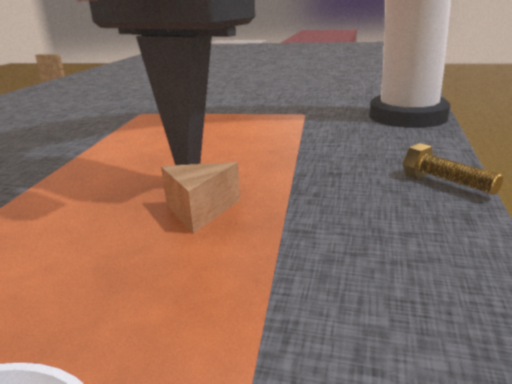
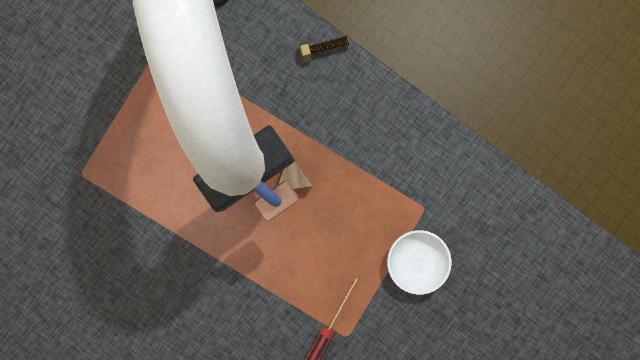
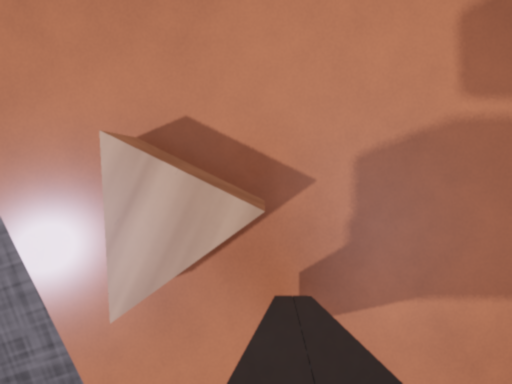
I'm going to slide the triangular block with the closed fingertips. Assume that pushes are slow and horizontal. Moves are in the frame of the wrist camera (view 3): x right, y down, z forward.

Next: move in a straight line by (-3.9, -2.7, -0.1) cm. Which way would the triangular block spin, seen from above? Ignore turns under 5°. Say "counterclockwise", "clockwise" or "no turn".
clockwise

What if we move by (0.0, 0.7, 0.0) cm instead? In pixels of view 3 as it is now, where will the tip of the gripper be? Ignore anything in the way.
(291, 340)

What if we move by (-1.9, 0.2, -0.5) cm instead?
(235, 330)
